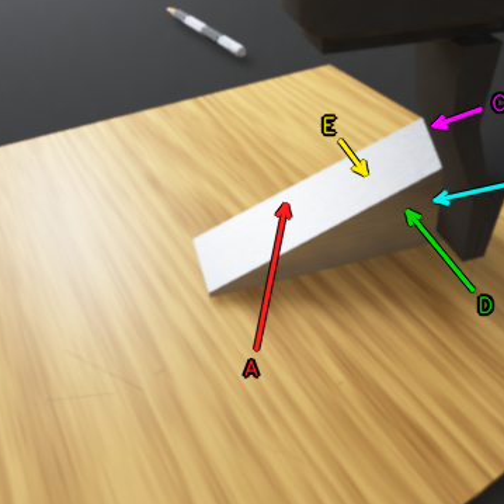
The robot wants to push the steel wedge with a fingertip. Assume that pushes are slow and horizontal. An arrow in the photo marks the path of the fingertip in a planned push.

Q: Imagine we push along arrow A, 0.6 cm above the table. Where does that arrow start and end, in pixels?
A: From [256, 348] to [285, 204]

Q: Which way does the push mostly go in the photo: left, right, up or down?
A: up

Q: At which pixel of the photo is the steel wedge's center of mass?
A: [370, 203]

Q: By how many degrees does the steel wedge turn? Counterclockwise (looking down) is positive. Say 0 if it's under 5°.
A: -47
